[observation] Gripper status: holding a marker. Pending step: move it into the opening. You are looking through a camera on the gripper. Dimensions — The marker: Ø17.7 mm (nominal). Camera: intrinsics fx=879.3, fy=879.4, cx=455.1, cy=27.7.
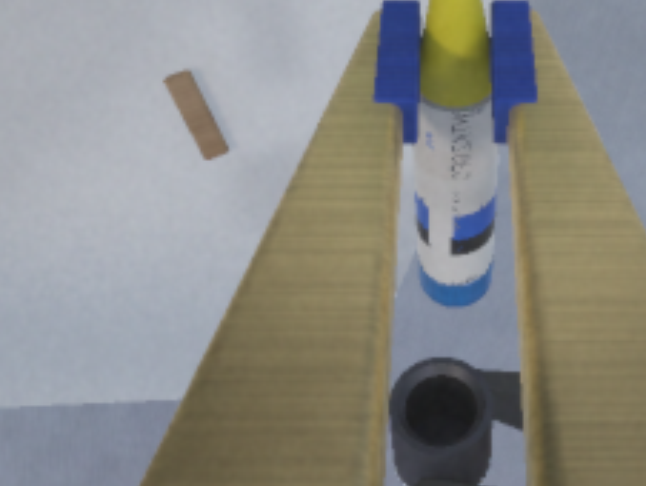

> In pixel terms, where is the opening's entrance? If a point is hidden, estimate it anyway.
(440, 403)
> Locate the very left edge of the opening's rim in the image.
(404, 404)
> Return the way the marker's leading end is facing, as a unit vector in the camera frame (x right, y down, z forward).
[0.00, 0.72, 0.69]
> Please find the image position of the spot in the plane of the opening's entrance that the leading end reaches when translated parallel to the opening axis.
(456, 349)
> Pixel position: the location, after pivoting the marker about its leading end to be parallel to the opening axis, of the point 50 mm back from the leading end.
(454, 123)
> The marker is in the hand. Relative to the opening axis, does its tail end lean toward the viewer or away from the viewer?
Toward
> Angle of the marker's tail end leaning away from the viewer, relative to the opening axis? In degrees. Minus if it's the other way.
-7
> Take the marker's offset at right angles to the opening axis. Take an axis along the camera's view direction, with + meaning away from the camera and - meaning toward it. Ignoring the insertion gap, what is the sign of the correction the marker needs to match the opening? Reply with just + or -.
-
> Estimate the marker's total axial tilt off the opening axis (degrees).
7 degrees
